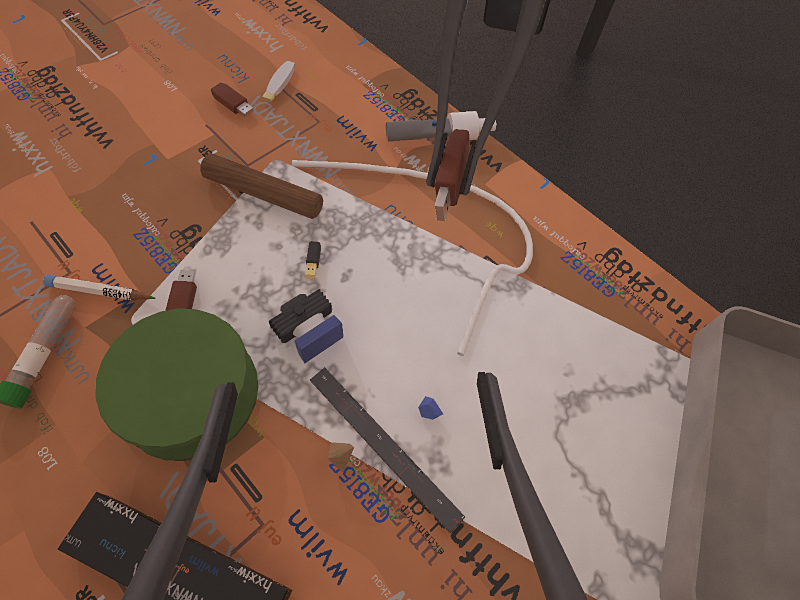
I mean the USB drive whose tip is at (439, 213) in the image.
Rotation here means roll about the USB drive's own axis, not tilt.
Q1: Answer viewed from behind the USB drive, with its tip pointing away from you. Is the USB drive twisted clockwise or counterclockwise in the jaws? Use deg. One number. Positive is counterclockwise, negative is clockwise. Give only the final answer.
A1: -13
